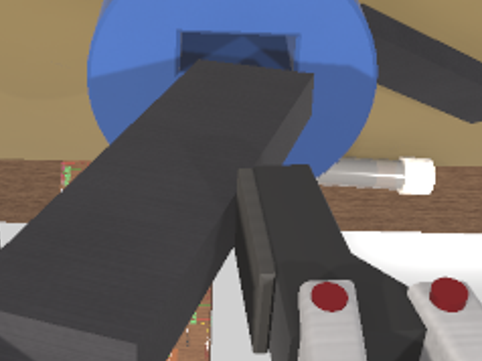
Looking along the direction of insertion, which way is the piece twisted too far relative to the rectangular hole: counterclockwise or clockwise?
counterclockwise

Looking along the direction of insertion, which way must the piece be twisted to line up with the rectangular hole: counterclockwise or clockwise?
clockwise

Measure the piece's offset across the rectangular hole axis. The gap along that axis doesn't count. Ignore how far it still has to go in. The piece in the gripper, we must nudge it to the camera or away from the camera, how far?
To the camera, 3 mm.

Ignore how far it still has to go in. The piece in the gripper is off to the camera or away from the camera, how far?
Away from the camera, 3 mm.

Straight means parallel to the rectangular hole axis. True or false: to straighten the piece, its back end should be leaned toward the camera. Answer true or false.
false

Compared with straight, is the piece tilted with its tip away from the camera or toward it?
It's tilted with its tip away from the camera.

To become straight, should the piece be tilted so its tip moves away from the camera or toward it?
It should be tilted so its tip moves toward the camera.

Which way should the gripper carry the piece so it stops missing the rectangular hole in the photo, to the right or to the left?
It should carry it to the left.

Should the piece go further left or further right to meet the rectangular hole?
left

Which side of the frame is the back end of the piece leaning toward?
Left

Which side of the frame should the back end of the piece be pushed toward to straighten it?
Right
